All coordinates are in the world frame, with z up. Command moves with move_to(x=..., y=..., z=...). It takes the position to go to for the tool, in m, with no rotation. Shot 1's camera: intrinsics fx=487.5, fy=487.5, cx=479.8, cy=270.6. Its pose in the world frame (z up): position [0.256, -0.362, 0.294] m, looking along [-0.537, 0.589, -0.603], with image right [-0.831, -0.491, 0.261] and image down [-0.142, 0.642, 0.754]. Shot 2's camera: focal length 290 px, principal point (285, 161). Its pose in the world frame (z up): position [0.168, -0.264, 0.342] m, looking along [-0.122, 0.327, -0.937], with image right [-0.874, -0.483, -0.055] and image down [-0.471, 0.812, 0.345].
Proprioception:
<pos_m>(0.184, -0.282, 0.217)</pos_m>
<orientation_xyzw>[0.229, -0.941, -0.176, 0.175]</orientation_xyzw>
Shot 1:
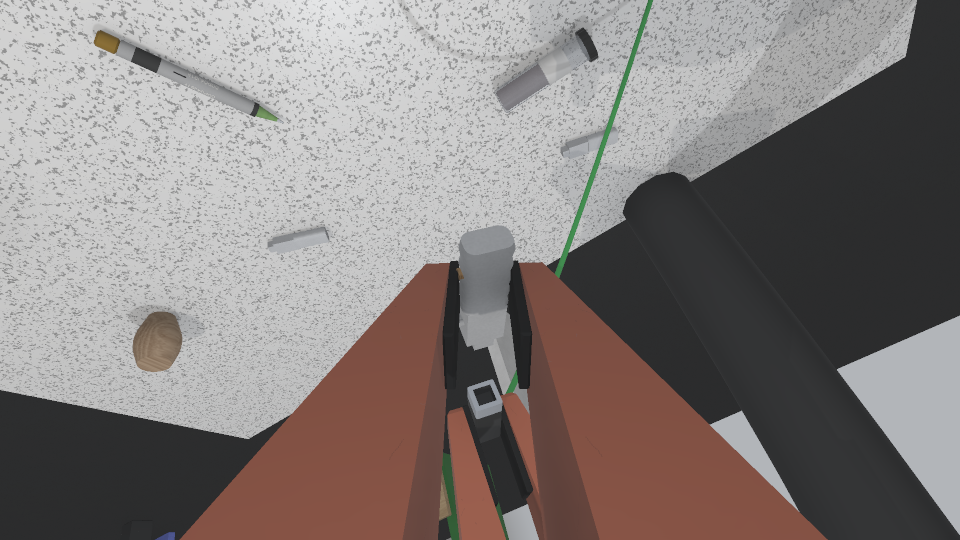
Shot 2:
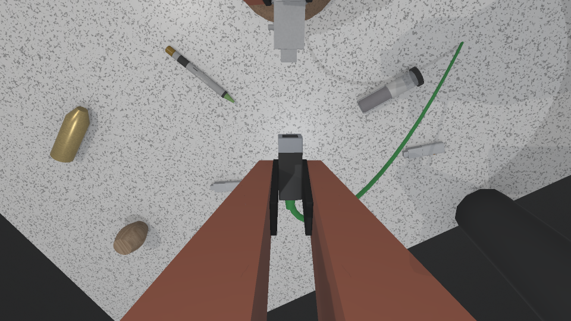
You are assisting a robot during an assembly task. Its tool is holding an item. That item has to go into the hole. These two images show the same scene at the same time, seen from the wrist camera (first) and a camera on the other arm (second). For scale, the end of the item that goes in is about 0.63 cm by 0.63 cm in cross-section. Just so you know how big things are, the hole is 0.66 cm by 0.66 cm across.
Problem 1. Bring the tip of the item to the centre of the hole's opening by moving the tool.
move_to(x=0.169, y=-0.257, z=0.222)
